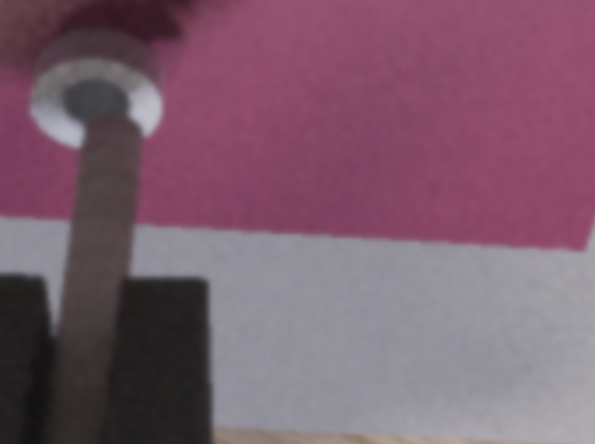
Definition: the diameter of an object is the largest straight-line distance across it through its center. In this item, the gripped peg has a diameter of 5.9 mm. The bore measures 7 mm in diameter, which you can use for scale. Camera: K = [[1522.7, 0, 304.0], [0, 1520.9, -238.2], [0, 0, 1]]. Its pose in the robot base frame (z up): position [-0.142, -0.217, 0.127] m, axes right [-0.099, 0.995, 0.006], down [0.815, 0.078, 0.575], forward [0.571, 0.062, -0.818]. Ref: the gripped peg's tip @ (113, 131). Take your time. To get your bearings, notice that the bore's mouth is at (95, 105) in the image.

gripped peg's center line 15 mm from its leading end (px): (97, 272)
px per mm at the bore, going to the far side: 6.9
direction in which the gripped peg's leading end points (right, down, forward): [0.00, -0.65, 0.76]
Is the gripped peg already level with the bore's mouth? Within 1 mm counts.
no
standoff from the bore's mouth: 5 mm
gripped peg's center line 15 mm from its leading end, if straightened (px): (97, 263)
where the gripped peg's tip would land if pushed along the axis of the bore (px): (118, 91)
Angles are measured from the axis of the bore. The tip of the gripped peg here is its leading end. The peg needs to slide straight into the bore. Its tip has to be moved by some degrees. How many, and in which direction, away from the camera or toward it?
5 degrees, away from the camera.
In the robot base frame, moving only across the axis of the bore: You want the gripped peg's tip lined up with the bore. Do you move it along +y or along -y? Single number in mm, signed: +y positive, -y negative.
-2
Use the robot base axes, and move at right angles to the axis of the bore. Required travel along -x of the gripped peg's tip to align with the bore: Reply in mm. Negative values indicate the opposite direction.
-2
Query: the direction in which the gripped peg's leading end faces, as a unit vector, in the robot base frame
[-0.09, 0.00, -1.00]
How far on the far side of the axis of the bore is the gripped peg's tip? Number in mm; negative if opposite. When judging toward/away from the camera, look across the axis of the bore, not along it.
-2
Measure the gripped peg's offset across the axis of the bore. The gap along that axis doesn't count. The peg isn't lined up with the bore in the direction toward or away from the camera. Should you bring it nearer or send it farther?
Farther
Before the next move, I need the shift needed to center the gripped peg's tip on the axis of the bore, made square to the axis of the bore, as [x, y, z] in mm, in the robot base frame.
[2.3, -2.2, 0.0]
